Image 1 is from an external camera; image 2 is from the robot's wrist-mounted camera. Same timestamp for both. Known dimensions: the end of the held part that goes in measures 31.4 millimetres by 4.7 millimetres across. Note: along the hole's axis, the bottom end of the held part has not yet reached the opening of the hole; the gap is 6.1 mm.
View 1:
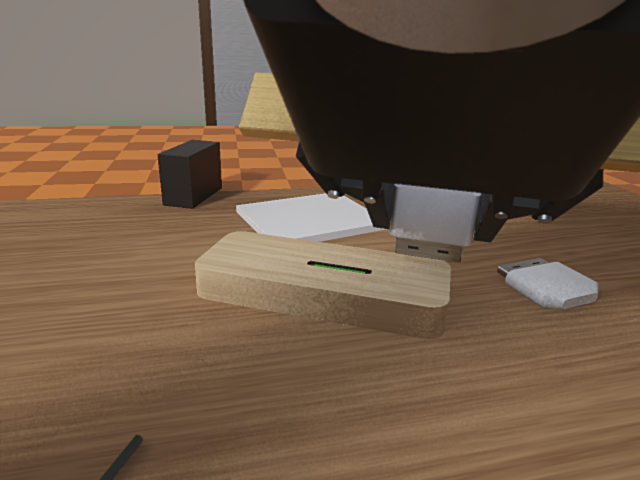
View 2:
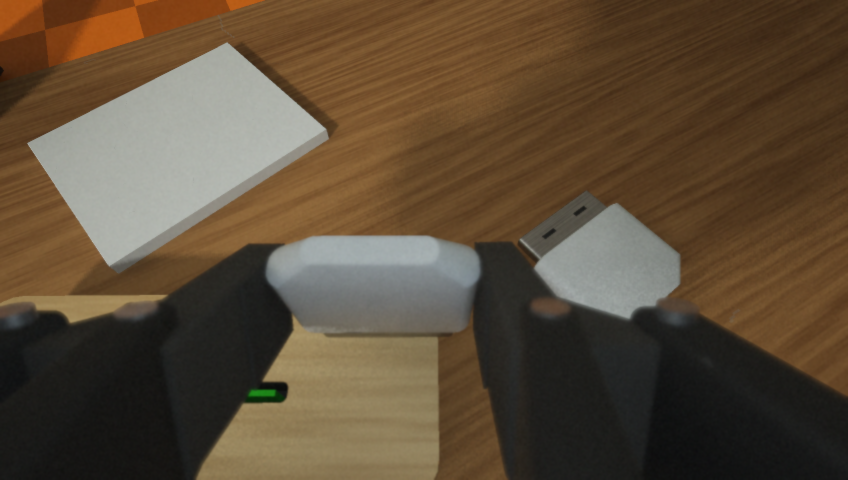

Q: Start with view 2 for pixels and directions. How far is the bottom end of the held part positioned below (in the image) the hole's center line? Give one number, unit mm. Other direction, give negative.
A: -13.7
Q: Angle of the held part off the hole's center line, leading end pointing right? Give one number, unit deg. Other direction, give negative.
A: -1
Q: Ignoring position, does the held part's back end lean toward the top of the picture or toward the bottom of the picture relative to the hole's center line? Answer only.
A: down
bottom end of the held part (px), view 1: (427, 256)
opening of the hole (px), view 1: (339, 267)
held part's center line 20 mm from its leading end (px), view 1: (432, 217)
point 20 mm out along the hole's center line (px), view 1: (341, 228)
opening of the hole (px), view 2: (221, 392)
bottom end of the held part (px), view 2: (388, 328)
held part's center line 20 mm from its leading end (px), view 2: (380, 296)
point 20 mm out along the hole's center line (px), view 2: (182, 369)
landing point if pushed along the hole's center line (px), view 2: (390, 336)
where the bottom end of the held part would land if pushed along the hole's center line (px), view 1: (425, 267)
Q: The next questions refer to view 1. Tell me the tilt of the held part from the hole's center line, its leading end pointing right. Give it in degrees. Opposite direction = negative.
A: 0
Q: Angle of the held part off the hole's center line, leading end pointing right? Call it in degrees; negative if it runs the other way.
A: 0
